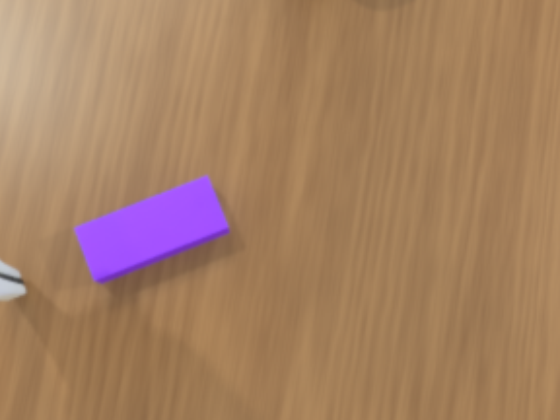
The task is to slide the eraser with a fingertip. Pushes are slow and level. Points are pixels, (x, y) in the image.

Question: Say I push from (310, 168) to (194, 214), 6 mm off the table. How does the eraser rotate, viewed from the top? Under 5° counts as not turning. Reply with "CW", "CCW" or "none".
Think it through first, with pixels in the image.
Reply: In the image, it goes mostly left.
The center of mass is at (153, 230).
The push's line passes through the center of mass.
Pushing left, through the center of mass, slides it with almost no turn.
Answer: none
